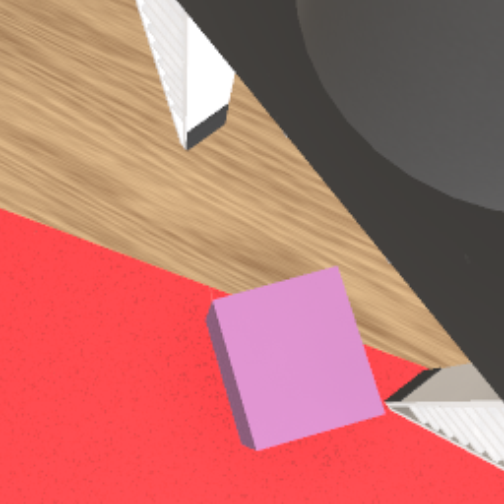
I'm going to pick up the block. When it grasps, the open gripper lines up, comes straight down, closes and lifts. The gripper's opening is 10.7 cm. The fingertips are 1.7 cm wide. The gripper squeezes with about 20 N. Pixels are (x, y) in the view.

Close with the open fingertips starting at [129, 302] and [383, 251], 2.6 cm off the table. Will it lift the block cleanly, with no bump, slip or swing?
No.
